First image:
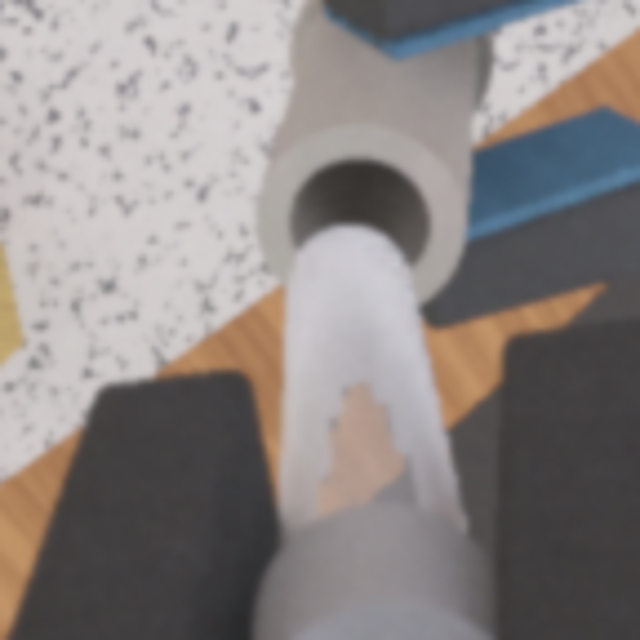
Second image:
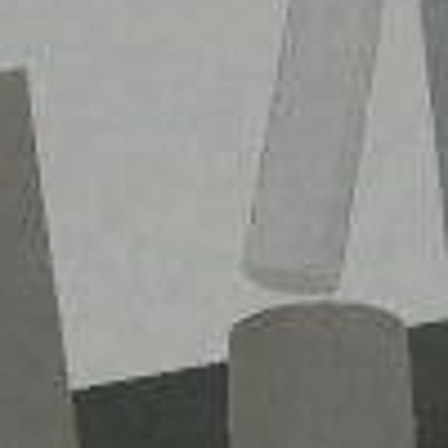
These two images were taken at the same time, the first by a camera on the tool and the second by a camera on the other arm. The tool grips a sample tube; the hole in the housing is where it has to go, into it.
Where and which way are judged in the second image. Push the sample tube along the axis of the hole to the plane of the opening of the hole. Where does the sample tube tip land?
(291, 340)
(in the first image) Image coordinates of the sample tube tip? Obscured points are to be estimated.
(348, 284)
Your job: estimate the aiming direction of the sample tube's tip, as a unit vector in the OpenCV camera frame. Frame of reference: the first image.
[-0.06, -0.07, 1.00]
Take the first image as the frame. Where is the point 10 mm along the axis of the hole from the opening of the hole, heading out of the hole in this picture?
(349, 277)
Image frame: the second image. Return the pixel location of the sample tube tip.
(289, 282)
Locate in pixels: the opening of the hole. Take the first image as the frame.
(360, 223)
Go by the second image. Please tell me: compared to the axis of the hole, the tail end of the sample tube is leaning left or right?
right
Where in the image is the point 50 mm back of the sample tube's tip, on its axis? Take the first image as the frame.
(366, 476)
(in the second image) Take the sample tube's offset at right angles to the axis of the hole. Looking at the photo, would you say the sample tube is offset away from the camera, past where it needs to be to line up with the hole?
Yes
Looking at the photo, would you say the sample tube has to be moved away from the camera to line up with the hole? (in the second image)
No
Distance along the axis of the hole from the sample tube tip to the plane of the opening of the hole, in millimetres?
5.9 mm
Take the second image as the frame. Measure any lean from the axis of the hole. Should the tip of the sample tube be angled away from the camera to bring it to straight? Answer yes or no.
no
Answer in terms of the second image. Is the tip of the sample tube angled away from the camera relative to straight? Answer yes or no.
yes
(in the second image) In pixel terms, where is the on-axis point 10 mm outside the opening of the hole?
(312, 238)
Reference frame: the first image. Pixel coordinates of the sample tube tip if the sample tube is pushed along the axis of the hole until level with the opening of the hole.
(354, 252)
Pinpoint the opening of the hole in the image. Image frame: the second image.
(317, 336)
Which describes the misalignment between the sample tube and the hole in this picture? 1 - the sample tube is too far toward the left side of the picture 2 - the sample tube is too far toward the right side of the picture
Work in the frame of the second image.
1
